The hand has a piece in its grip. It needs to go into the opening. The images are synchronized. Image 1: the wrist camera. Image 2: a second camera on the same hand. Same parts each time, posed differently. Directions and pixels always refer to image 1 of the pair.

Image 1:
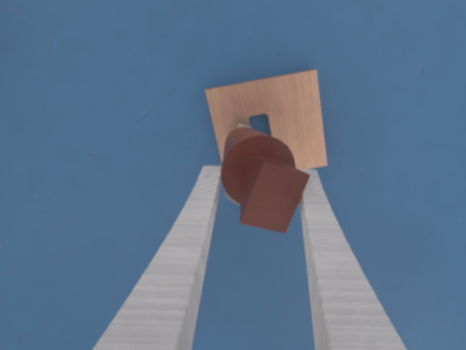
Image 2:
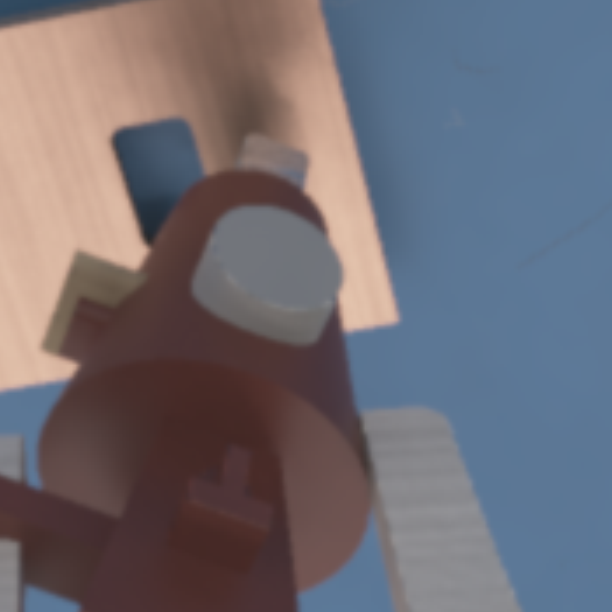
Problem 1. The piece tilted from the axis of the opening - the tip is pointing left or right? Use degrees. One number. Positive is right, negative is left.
-9
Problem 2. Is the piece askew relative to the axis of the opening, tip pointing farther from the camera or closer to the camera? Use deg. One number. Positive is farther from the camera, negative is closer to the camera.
1
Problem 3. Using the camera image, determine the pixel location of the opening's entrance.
(261, 132)
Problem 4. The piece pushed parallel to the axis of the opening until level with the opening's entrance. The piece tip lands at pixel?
(239, 136)

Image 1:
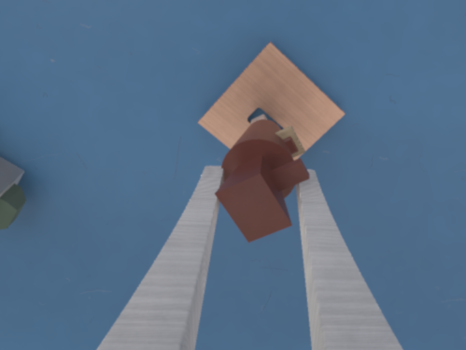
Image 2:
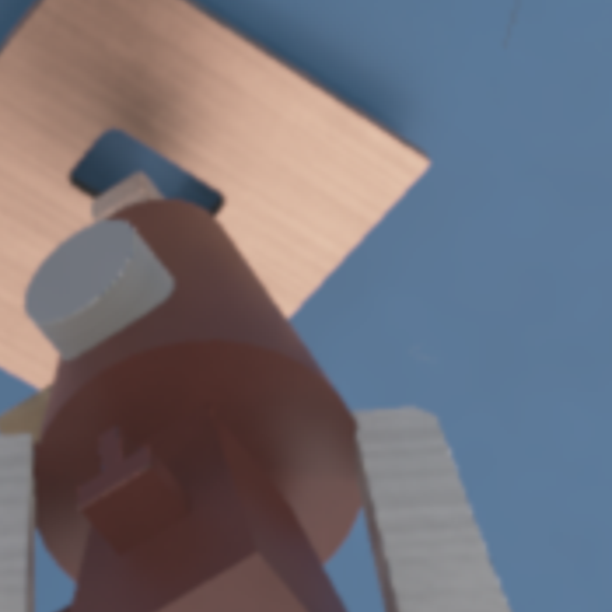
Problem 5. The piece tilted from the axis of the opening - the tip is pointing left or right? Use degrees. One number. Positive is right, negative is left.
2
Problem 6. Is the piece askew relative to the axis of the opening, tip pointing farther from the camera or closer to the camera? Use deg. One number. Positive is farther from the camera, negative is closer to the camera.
-3
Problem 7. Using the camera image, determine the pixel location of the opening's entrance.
(265, 124)
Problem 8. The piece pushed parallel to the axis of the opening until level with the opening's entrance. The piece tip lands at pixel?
(265, 123)

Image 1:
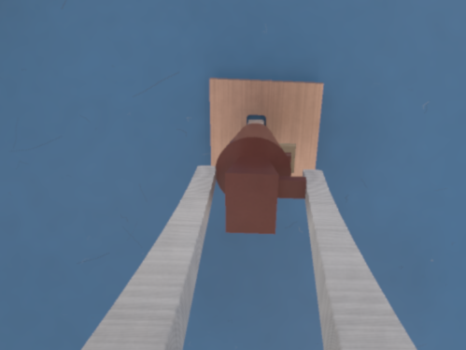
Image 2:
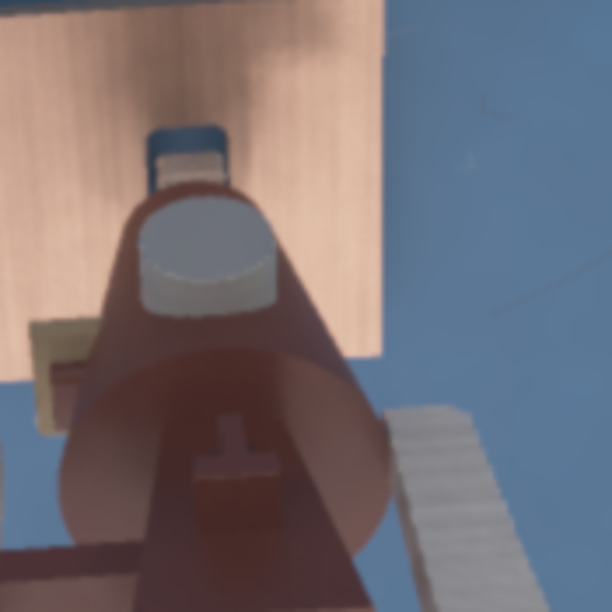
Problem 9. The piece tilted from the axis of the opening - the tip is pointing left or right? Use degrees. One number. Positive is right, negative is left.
0
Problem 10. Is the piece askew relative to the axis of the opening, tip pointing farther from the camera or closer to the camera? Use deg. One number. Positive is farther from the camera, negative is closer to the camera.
0
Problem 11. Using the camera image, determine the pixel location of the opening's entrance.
(255, 132)
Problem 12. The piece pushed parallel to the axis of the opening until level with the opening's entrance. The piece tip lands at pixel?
(255, 132)

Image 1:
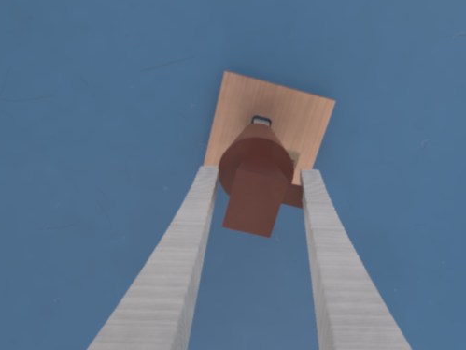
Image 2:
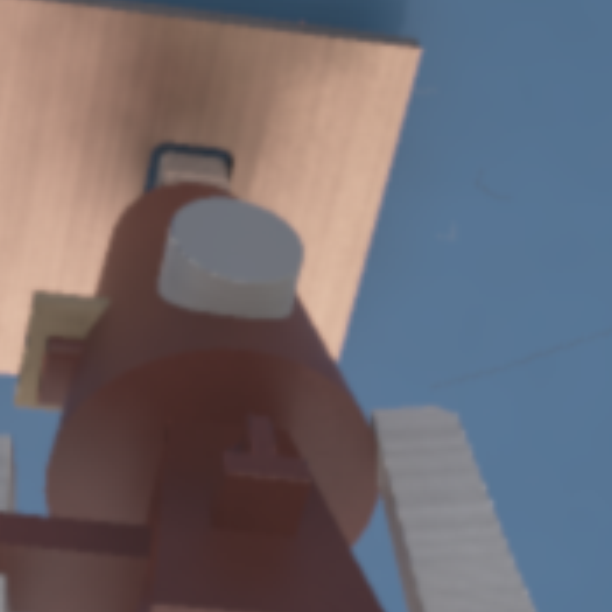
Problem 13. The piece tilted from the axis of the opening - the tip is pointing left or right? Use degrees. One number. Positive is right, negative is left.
0
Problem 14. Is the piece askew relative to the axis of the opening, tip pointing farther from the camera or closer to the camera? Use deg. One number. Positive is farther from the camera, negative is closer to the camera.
0
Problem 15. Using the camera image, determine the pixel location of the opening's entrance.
(258, 134)
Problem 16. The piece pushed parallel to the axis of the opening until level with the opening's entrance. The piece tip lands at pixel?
(258, 134)

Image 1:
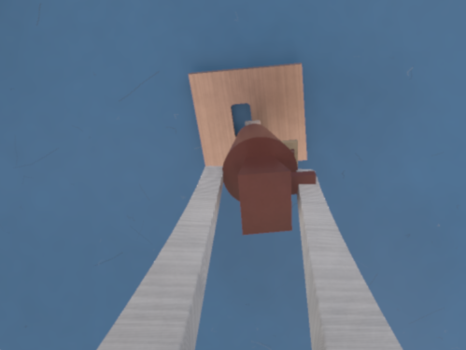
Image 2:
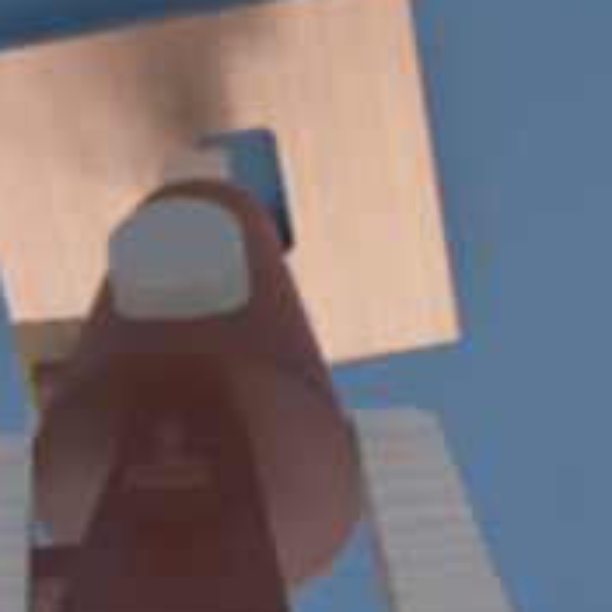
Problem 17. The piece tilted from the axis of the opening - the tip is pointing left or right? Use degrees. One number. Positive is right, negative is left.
-5
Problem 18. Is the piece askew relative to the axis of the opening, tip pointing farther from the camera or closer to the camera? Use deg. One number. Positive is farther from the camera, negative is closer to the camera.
4
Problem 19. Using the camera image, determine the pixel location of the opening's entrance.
(242, 121)
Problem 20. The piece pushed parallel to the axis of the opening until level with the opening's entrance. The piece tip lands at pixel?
(253, 129)

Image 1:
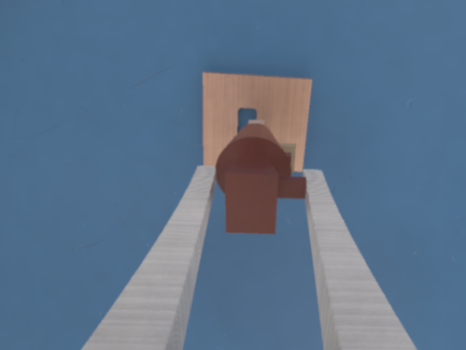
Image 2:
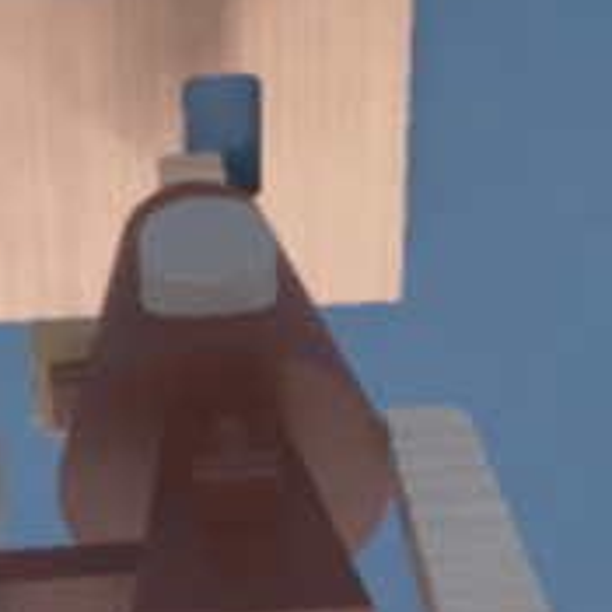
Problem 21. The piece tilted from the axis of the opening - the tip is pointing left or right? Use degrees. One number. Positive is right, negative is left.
0
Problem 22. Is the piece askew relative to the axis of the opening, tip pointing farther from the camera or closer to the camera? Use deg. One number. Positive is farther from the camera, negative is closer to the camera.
0
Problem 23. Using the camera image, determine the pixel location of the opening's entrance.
(246, 125)
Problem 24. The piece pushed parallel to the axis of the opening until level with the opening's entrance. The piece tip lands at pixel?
(256, 125)
